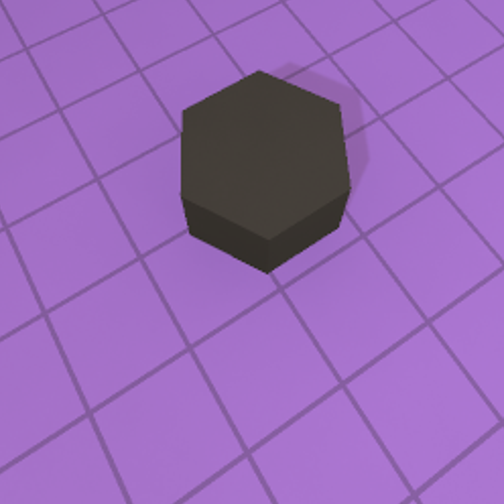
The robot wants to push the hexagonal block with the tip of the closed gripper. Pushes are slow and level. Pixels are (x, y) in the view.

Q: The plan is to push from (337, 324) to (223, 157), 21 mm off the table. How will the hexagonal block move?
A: It slides, and turns clockwise by about 40° (seen from above).

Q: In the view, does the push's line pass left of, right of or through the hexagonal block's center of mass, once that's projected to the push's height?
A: Left of it

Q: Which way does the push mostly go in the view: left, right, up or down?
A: up
